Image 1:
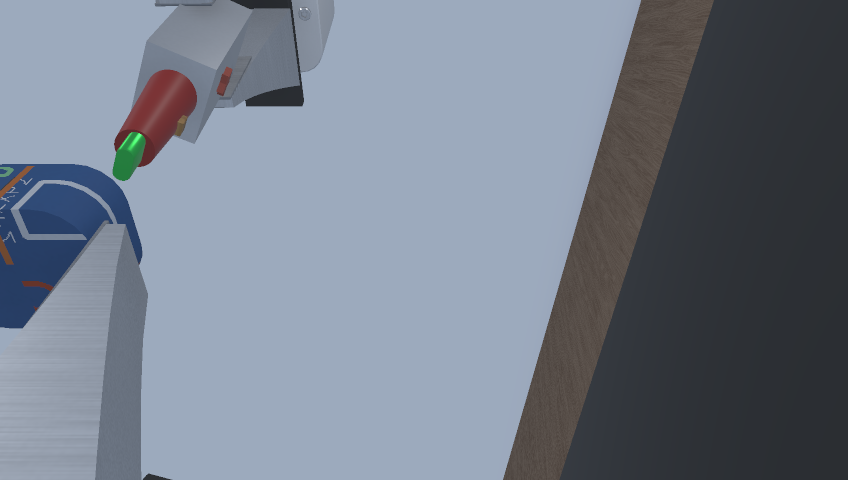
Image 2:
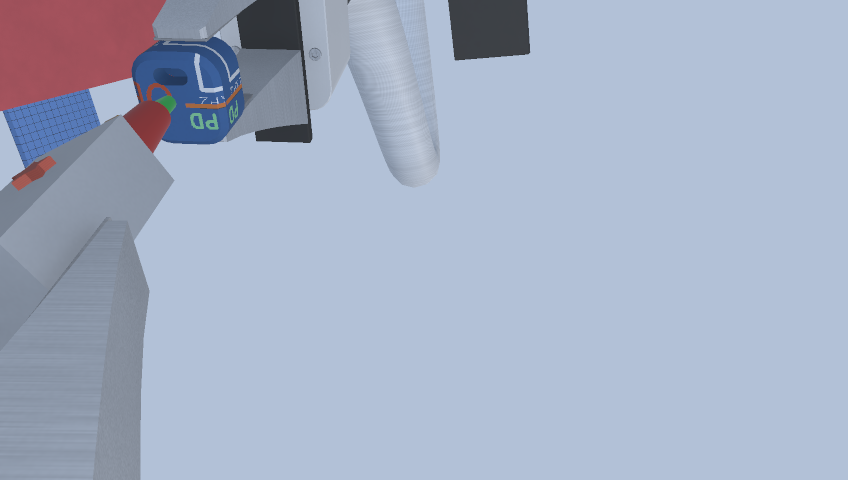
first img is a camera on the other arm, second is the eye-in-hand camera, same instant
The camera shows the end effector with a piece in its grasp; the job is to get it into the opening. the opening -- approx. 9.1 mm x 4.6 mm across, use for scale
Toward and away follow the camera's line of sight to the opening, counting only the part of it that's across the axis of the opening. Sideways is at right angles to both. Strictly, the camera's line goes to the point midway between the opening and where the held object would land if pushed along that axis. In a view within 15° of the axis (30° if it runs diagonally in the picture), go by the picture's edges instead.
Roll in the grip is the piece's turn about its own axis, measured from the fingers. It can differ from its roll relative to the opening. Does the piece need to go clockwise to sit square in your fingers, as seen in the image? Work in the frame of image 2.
Yes
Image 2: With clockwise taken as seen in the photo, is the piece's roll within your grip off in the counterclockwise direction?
Yes
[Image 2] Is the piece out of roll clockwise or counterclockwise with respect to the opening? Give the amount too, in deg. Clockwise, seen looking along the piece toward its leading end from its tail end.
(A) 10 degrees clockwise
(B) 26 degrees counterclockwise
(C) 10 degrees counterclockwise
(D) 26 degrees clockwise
B
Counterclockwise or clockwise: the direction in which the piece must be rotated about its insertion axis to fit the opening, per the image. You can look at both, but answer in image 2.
clockwise
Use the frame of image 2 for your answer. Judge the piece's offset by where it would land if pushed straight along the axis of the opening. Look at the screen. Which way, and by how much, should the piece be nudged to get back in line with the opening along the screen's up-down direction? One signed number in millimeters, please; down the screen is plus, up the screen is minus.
-4 mm
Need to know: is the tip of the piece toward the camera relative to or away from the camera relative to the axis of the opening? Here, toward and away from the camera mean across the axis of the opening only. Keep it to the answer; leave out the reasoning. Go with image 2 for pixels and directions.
toward
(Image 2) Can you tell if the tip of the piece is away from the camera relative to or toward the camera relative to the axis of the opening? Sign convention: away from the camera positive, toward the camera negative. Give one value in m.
-0.002
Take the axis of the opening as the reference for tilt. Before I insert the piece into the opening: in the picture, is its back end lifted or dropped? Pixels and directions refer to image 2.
Dropped
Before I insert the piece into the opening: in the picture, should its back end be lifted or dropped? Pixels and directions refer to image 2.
Lifted
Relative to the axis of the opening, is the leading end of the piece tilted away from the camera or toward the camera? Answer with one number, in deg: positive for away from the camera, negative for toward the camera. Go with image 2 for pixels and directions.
2
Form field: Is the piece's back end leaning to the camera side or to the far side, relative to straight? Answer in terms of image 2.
The back end leans 2° to the camera side.
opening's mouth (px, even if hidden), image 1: [105, 221]
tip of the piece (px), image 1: [122, 165]
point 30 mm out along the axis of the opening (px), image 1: [162, 146]
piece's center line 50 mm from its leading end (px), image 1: [192, 64]
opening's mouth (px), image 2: [170, 76]
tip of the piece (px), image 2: [162, 105]
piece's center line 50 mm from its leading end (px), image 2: [62, 218]
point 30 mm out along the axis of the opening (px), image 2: [116, 124]
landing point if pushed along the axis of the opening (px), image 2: [185, 83]
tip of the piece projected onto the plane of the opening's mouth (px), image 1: [90, 205]
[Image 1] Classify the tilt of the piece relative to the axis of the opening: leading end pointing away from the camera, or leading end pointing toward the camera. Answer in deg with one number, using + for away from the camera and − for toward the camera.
2
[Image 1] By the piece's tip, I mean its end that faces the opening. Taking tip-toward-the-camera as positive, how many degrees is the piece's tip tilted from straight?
-2 degrees
